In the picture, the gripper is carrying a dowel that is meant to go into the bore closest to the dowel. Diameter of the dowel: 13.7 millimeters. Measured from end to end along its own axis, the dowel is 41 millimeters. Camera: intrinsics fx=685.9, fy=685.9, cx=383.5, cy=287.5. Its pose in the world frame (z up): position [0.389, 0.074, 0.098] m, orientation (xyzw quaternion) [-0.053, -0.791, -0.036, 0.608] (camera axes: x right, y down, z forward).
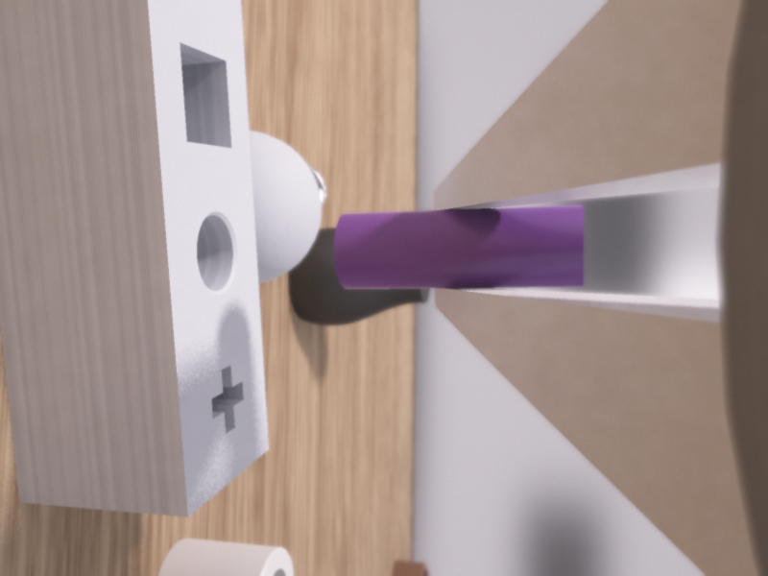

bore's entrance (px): (218, 253)
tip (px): (346, 251)
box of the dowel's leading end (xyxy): [334, 213, 357, 288]
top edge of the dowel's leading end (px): (345, 213)
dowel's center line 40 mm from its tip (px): (574, 246)
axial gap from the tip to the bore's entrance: 24.2 mm
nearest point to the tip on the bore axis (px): (341, 250)
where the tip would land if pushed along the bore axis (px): (225, 254)

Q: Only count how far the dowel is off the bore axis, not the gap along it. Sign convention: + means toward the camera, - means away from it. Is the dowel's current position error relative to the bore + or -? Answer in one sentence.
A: The error is -.

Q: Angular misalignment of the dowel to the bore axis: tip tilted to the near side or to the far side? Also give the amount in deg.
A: 0.0°

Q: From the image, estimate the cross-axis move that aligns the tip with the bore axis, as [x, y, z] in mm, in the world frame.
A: [2.9, -0.4, 0.0]

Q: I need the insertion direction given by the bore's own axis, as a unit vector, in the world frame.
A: [0.00, 0.00, -1.00]

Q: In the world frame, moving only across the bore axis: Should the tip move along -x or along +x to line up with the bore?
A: +x
